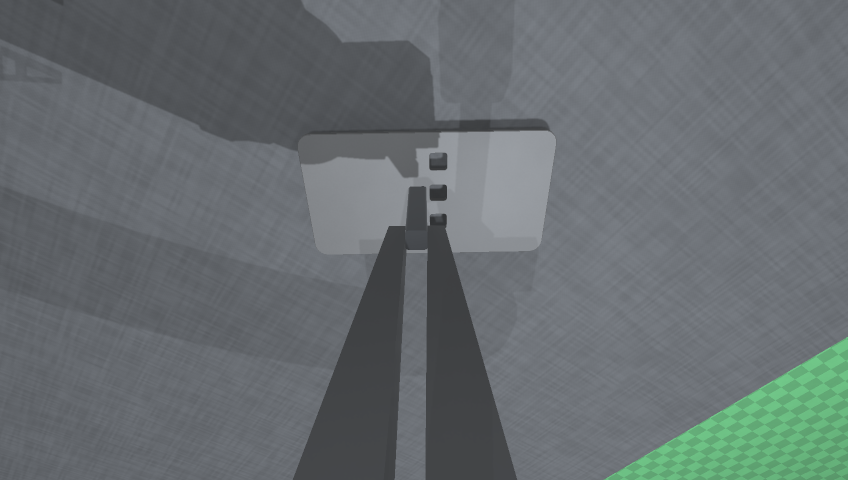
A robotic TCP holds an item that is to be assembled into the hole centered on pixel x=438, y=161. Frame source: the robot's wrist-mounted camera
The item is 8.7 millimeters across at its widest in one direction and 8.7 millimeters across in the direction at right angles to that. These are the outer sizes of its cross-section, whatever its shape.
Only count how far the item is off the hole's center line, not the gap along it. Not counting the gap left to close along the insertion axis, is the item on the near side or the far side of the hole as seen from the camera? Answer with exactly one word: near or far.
far
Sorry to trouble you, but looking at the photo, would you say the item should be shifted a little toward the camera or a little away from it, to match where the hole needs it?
toward
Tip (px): (417, 194)
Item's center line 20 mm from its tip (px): (417, 212)
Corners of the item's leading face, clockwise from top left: (408, 186), (426, 186), (426, 202), (409, 202)
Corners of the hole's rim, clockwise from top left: (429, 153), (447, 152), (447, 170), (429, 170)
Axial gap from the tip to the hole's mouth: 18 mm
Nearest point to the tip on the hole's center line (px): (439, 173)
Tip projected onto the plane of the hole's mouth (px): (418, 181)
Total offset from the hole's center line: 15 mm
